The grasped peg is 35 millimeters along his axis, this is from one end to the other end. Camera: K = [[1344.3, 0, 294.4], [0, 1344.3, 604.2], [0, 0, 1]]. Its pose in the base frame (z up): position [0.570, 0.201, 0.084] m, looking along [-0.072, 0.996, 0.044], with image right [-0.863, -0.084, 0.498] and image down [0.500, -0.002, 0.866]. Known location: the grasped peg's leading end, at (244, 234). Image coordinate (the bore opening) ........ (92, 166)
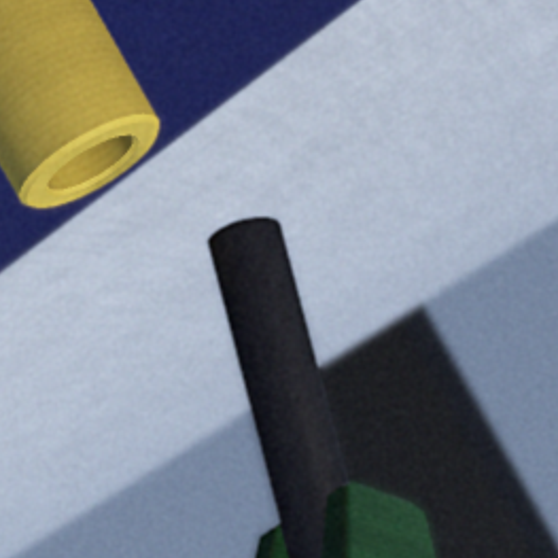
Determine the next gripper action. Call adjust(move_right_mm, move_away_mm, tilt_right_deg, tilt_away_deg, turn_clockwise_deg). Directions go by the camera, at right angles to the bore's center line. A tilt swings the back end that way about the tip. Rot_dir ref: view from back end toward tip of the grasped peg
adjust(-7.4, -0.1, 15, 10, 0)

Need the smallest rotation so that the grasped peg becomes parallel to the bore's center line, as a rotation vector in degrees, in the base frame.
[-8, -16, 0]

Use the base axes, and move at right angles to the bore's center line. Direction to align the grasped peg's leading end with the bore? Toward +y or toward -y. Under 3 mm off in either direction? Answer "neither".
neither

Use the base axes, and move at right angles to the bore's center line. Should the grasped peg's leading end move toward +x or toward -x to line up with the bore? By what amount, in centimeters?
0.73 cm +x

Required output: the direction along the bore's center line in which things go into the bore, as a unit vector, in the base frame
[0.00, 0.00, -1.00]
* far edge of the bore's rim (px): (101, 178)
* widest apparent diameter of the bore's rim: 97 px
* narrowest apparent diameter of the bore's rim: 30 px
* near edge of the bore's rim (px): (83, 153)
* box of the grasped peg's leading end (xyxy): [207, 216, 280, 251]
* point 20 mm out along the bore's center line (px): (225, 397)
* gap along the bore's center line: 1.02 cm
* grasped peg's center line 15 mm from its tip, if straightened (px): (342, 407)
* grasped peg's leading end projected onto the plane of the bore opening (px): (176, 115)
